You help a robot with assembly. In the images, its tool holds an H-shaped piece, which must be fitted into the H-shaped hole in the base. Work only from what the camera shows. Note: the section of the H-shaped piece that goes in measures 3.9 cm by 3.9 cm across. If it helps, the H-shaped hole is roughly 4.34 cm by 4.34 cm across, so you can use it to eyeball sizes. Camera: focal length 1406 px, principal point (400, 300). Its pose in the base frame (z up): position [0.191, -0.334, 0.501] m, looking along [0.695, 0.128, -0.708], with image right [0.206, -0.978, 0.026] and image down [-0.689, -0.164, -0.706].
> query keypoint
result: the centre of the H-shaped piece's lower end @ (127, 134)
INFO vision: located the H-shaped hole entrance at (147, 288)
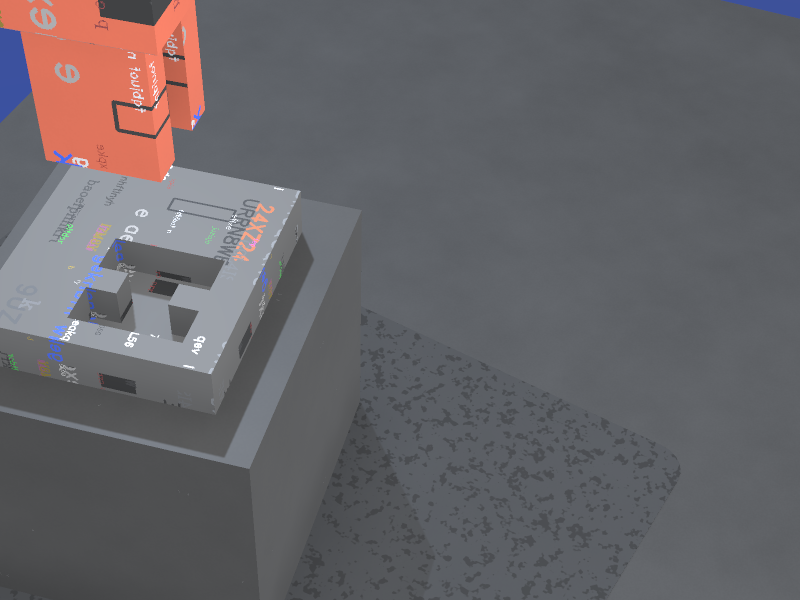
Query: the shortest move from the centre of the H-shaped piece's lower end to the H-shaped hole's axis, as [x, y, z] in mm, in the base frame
[1.2, 1.0, 0.0]
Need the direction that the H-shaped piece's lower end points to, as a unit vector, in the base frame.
[0.00, 0.00, -1.00]
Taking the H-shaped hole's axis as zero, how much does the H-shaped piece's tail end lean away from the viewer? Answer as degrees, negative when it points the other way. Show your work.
If it were straight, the H-shaped piece would be seen about 52° from end-on
It's seen about 52° from end-on
Its tail end leans 52 - 52 = 0°
So: 0
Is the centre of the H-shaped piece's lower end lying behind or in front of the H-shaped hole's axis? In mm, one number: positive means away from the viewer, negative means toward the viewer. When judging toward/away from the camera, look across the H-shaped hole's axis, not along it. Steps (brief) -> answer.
Lower end at (127, 134), H-shaped hole at (147, 288)
Gap along the axis ≈ 72.0 mm
Pushed straight in, it lands at (149, 291)
Its miss has a component of 3.0 px toward the viewer
Scale that way ≈ 1.93 px/mm
Offset = 3.0 / 1.93 = 1.6 mm
So: -1.6
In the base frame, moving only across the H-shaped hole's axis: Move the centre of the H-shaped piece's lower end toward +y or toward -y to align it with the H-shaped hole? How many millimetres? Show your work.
Move to the right ≈ -0.4 mm, along [0.42, -0.91, 0.00]
Move away from the viewer ≈ 1.6 mm, along [0.91, 0.42, 0.00]
y: -0.4 × -0.91 + 1.6 × 0.42 = 1.0 mm
So: 1.0 mm +y
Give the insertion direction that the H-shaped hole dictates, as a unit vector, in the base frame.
[0.00, 0.00, -1.00]
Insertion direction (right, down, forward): [-0.03, 0.71, 0.71]
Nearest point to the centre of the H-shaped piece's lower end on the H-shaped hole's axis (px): (125, 131)
